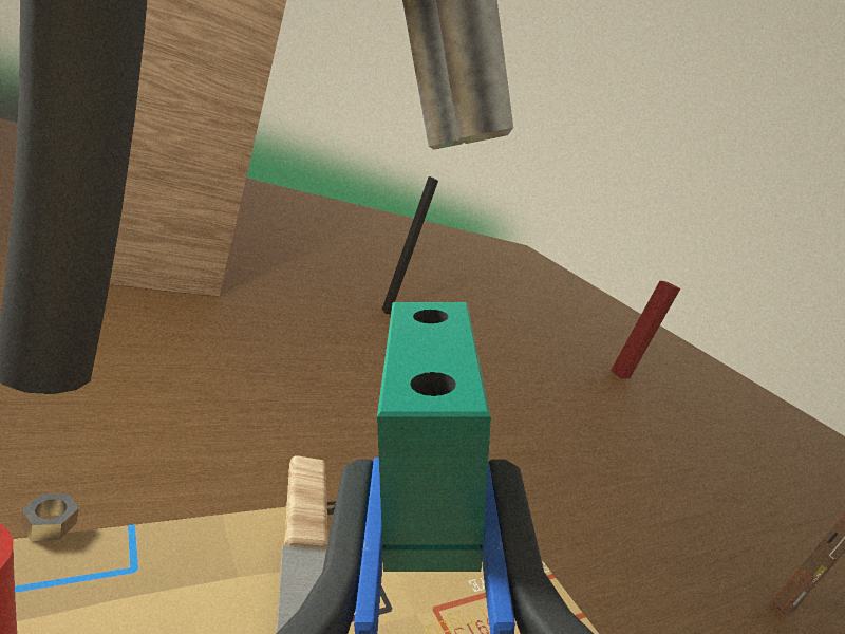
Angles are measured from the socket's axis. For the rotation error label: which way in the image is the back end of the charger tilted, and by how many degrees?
Left, 11°
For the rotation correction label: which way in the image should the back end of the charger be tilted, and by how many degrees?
Right, 11°
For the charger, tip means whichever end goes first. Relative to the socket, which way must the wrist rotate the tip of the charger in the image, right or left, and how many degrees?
Left, 11 degrees
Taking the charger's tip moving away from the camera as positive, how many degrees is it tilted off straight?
-6°
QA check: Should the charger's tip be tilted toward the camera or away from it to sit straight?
The tip should be tilted 6° away from the camera.
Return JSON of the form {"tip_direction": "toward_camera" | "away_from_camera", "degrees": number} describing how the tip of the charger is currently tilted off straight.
{"tip_direction": "toward_camera", "degrees": 6}
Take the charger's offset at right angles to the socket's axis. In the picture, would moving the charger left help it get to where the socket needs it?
Yes
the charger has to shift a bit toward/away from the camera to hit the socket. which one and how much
away, 8.5 mm
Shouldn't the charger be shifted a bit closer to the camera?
No
